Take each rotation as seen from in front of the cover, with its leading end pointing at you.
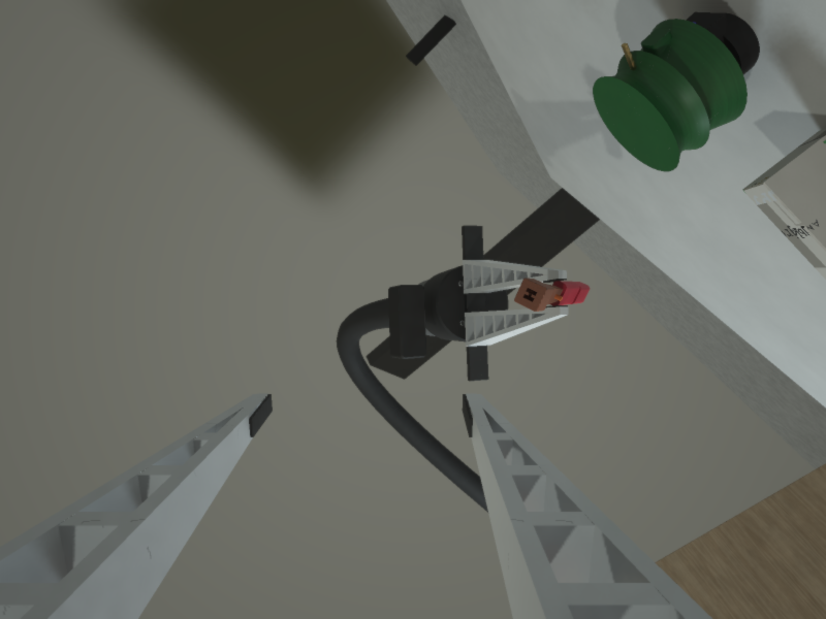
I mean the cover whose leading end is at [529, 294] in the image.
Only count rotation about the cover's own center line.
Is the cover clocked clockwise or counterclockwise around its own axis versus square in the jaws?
clockwise

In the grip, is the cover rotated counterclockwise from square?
no
